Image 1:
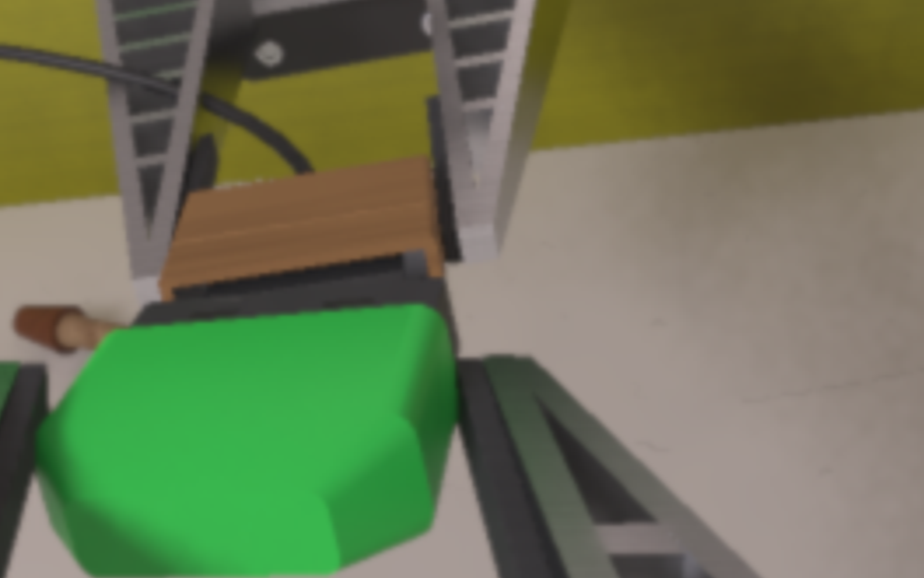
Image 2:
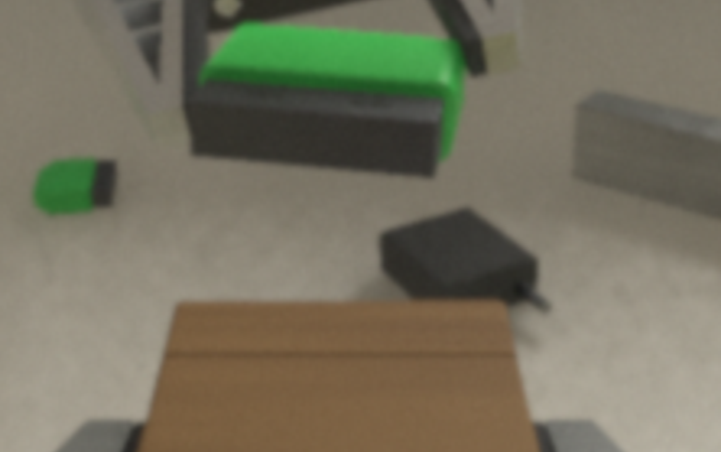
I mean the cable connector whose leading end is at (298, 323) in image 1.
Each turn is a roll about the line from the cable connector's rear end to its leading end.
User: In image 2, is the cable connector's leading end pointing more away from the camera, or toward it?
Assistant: toward
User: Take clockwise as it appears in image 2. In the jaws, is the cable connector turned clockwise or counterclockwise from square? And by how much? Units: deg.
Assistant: clockwise, 13°
